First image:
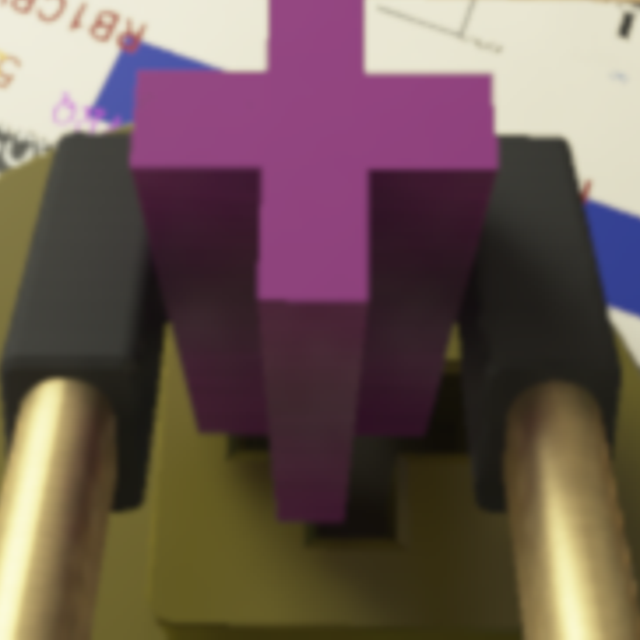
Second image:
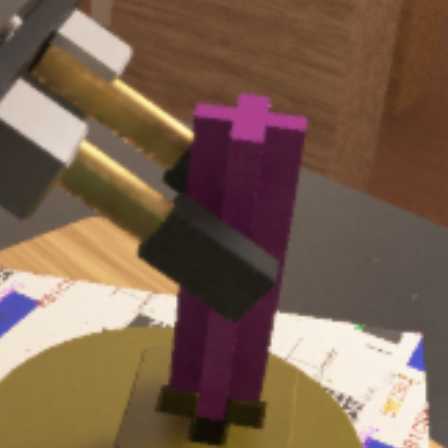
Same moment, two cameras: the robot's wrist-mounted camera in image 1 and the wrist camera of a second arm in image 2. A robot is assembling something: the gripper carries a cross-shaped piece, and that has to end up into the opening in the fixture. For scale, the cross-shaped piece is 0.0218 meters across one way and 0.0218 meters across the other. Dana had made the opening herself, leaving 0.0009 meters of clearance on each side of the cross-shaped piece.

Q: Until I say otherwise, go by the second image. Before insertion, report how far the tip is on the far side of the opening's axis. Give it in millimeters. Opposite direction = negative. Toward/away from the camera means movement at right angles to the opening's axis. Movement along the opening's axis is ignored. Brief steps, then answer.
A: The second image: tip at [215, 387], opening at [211, 406]
The first image: tip at [311, 401], opening at [357, 409]
Let g be the gap along the axis, d the offset away from the second image's camera, and s the offset to the right in the second image
s ≈ 0.3 mm
In the second image it looks 4.7 mm out along the axis: 0.74 g + 0.68 d = 4.7
In the first image it looks -4.6 mm across the axis (right is positive): -0.99 d - 0.15 s = -4.6
Solving: g = 2.1 mm, d = 4.6 mm
Answer: 4.6
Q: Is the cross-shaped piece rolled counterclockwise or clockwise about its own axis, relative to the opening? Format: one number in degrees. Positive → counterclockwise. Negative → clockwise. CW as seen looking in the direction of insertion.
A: 1
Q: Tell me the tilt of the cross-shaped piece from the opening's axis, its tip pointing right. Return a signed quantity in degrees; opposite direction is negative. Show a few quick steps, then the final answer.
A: Tip at [215, 387]
50 mm back along its center line: [240, 206]
If it were straight, that would be at [240, 206]
The difference has a component of 0.0 px left
At about 4.84 px/mm, that's 0.0 / 4.84 = 0.0 mm
Its top leans asin(0.0 / 50) = 0° that way
Answer: 0
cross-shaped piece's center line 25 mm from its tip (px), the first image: [312, 330]
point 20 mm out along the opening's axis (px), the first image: [364, 355]
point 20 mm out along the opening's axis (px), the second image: [220, 341]
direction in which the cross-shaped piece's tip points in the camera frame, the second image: [-0.04, 0.83, 0.55]
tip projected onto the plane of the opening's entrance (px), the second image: [214, 394]
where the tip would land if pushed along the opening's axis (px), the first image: [311, 407]
